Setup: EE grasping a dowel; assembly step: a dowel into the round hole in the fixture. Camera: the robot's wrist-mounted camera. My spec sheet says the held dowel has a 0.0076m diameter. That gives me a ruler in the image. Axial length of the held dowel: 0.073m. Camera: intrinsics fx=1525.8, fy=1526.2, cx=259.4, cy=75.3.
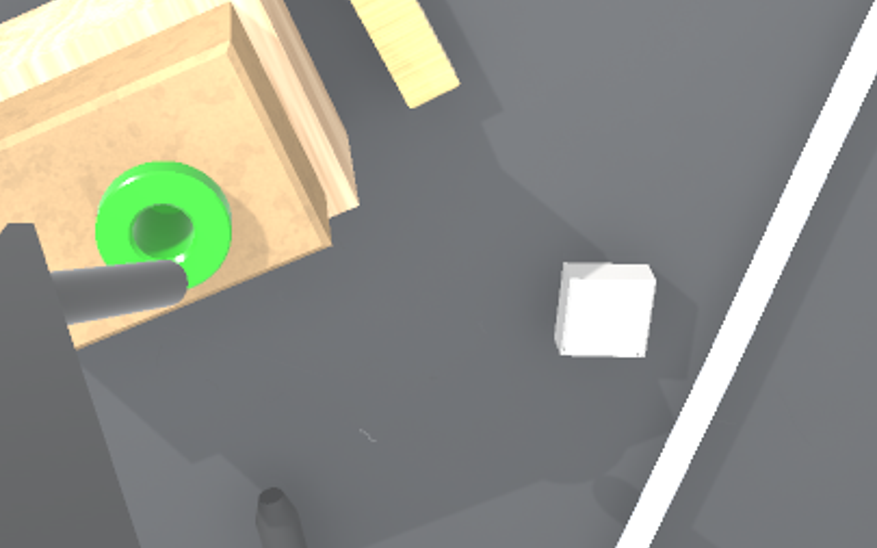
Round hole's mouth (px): (163, 234)
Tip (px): (166, 283)
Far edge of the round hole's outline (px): (160, 261)
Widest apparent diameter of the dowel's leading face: 47 px
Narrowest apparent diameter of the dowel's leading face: 43 px
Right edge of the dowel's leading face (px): (187, 285)
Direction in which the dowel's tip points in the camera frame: [0.30, 0.08, 0.95]
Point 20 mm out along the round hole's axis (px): (157, 295)
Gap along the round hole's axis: 6.5 mm
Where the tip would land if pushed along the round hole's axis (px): (167, 263)
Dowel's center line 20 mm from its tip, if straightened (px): (160, 348)
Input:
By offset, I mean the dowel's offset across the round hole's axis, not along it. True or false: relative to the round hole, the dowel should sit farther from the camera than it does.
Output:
False
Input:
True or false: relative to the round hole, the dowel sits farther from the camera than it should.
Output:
True
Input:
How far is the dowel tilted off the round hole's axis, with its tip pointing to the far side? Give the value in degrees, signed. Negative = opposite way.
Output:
24
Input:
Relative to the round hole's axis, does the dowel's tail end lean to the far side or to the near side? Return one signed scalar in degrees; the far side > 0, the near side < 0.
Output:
-24
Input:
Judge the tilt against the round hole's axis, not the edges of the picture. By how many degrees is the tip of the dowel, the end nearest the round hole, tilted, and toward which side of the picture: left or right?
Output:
21° to the right
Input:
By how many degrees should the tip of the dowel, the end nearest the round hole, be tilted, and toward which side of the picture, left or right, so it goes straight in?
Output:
21° to the left
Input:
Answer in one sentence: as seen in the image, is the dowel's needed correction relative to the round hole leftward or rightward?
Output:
Its needed correction is leftward.
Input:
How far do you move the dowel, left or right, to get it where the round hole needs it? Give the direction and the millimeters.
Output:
1.2 mm left
